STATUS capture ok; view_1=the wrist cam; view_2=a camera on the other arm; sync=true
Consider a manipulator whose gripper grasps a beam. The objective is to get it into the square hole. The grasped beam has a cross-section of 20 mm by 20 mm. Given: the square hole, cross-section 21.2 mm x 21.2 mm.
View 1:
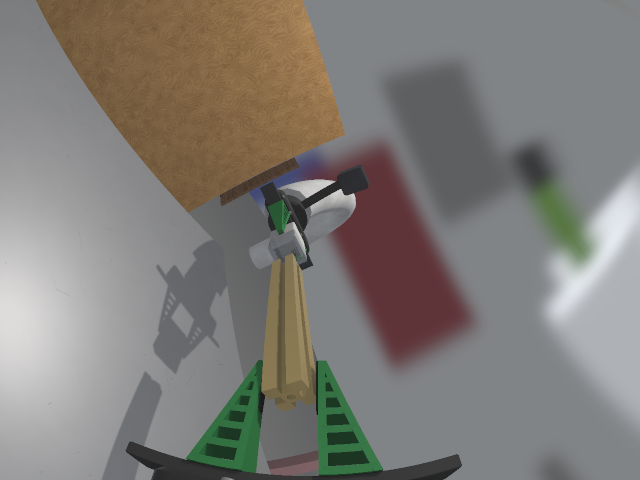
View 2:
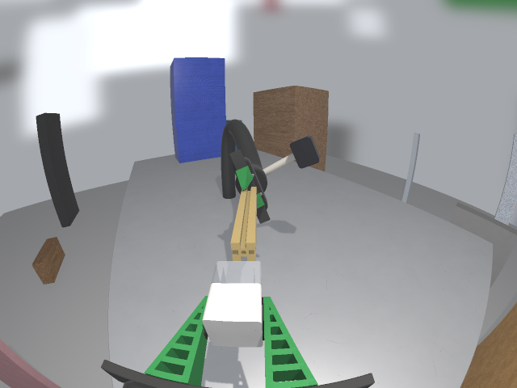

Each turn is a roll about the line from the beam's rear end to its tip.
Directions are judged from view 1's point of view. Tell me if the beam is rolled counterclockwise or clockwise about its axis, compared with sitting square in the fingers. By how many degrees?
Counterclockwise, 21 degrees
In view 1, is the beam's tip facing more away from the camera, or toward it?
Away
